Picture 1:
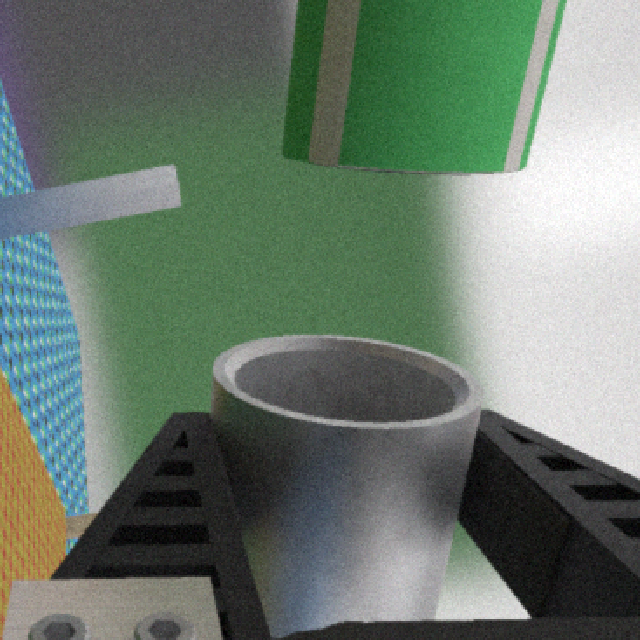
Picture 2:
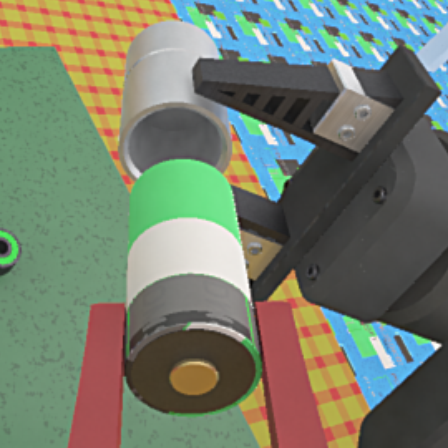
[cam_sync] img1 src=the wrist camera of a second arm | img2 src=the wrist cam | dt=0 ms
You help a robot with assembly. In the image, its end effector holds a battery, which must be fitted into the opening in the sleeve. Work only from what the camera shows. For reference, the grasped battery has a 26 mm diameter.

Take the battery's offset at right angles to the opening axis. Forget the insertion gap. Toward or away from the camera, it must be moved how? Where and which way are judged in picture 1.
Toward the camera
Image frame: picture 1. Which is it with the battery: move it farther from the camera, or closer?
Move it closer to the camera, 2 mm.
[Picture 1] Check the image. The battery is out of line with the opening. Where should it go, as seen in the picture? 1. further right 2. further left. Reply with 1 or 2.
2
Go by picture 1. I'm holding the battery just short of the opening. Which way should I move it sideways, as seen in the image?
Left.
